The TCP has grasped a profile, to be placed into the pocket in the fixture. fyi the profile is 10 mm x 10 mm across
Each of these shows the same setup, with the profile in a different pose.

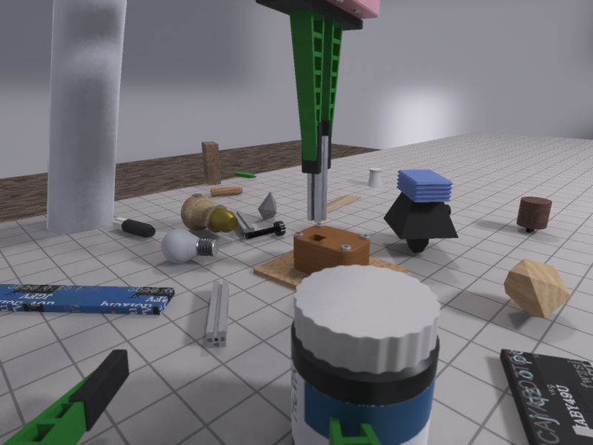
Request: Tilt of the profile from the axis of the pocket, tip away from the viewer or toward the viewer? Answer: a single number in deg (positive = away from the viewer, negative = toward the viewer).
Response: 0

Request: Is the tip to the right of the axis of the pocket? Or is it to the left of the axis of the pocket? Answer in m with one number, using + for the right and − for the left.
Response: -0.0001

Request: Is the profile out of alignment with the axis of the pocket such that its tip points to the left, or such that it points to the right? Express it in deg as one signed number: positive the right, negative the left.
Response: 0
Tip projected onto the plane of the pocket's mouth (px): [316, 237]

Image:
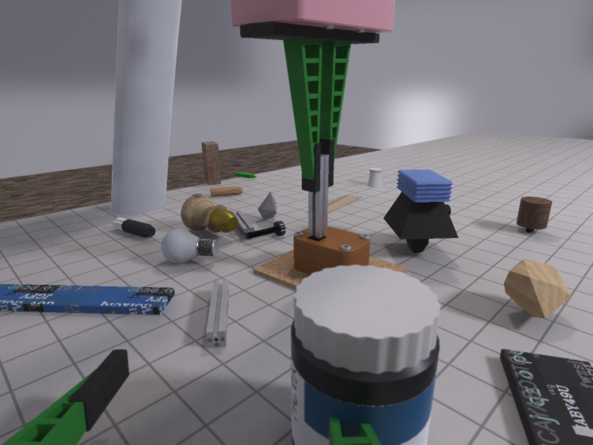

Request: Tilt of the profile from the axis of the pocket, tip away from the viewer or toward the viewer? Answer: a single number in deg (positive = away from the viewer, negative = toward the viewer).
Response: 3

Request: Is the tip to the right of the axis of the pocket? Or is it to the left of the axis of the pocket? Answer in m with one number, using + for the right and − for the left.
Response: 0.0008

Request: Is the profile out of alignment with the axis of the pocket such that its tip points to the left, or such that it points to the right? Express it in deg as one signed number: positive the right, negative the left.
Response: 0
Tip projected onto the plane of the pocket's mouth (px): [317, 236]

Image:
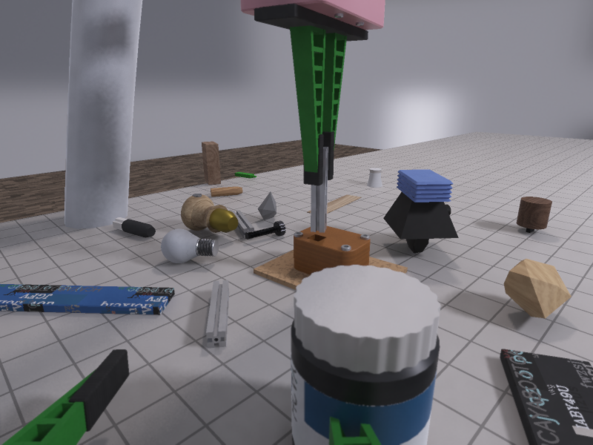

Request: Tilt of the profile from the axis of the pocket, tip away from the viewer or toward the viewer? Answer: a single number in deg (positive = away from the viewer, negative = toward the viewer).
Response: 0

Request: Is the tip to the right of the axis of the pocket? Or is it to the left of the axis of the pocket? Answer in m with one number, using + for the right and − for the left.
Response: 0.0014

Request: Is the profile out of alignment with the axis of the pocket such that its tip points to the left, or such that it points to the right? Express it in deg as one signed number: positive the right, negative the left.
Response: 0
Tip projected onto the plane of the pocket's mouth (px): [318, 237]

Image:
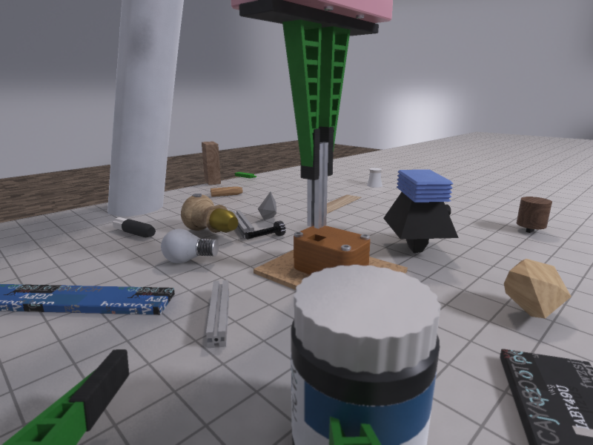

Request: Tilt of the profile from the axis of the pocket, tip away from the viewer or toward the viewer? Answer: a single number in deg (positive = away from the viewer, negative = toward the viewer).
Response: 0

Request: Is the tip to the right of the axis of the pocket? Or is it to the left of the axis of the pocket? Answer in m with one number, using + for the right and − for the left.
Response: 0.0000

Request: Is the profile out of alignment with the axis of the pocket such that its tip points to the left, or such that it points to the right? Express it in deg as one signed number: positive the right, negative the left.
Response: 0
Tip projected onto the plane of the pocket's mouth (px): [316, 237]

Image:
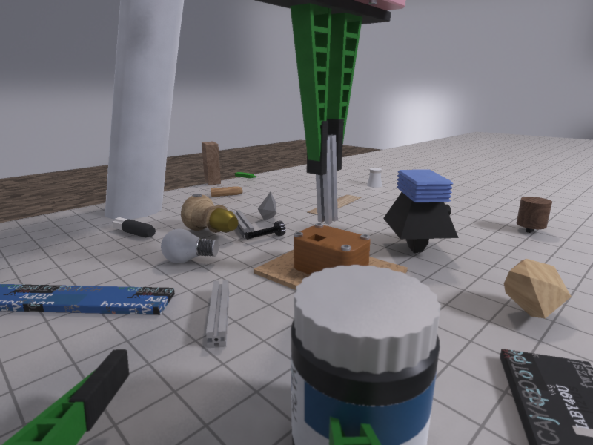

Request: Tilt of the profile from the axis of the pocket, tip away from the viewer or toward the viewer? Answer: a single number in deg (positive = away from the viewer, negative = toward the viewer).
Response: 4

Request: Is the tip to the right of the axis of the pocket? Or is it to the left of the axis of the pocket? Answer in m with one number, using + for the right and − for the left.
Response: 0.0078

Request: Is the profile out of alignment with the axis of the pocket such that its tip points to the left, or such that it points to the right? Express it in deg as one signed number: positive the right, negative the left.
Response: 3
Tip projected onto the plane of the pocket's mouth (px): [327, 241]

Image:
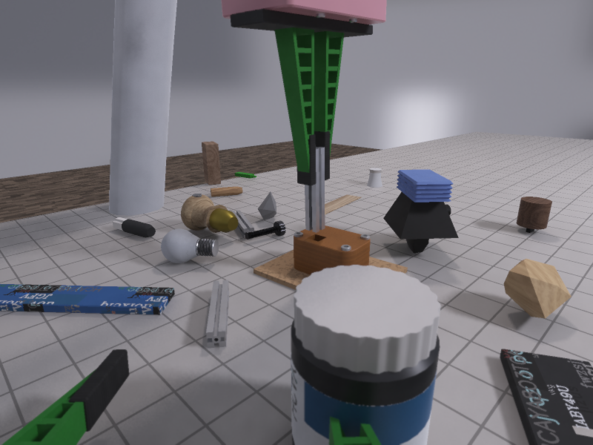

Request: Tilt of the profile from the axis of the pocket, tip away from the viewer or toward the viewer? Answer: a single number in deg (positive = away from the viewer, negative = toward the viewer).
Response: 2

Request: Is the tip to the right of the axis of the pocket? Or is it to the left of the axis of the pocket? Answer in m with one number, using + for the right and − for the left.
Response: -0.0011

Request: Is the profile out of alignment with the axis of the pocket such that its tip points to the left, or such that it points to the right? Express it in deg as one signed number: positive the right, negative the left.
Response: 1
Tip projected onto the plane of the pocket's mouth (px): [315, 237]
